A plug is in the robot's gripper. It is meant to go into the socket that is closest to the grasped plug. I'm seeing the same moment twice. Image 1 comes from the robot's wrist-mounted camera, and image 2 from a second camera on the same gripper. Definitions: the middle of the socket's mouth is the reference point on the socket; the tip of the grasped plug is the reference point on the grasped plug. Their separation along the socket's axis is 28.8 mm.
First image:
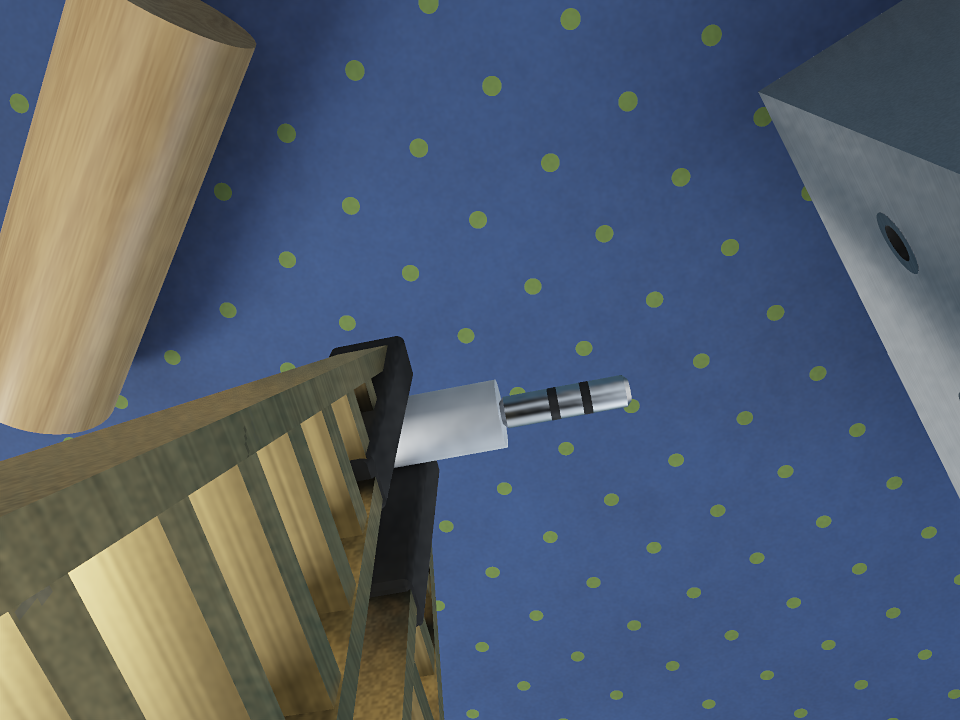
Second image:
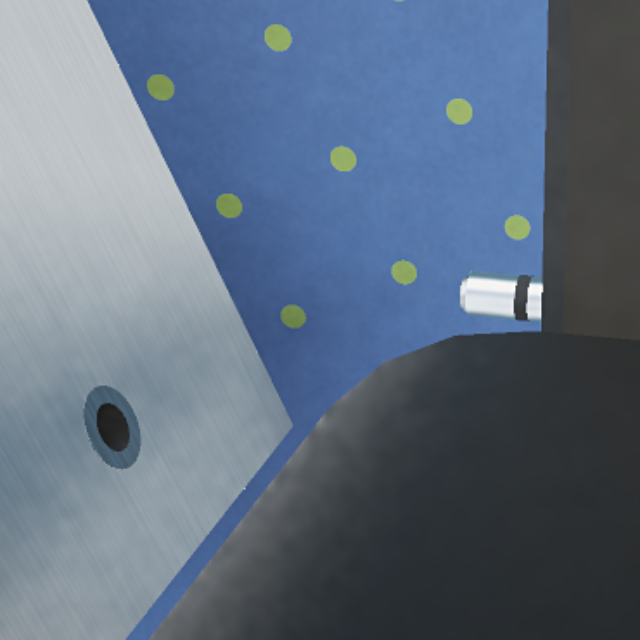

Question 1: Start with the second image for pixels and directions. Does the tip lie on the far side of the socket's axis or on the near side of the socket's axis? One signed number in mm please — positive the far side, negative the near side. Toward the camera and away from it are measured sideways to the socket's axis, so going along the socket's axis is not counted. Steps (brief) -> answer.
The second image: tip at (464, 292), socket at (112, 427)
The first image: tip at (629, 389), socket at (897, 243)
Let g be the gap along the axis, d the offset away from the second image's camera, and s the offset downward in the second image
s ≈ -2.4 mm
In the second image it looks 25.8 mm out along the axis: 0.85 g + 0.53 d + 0.01 s = 25.8
In the first image it looks 0.0 mm across the axis (down is positive): -0.69 d - 0.72 s = 0.0
Solving: g = 28.8 mm, d = 2.5 mm
So: 2.5
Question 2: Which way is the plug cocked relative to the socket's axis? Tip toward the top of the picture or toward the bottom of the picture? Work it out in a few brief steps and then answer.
Tip at (464, 292)
10 mm back along its center line: (593, 304)
If it were straight, that would be at (586, 256)
The difference has a component of 47.8 px toward the bottom of the picture
At about 13.0 px/mm, that's 47.8 / 13.0 = 3.7 mm
Its tail end leans asin(3.7 / 10) = 22° that way, so its tip points toward the top of the picture
So: up
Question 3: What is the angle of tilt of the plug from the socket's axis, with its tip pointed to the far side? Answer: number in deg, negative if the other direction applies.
-5
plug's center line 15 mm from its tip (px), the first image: (492, 415)
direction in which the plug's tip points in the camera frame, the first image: [0.98, -0.19, -0.09]
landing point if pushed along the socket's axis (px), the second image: (120, 393)
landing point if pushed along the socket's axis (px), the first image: (889, 247)
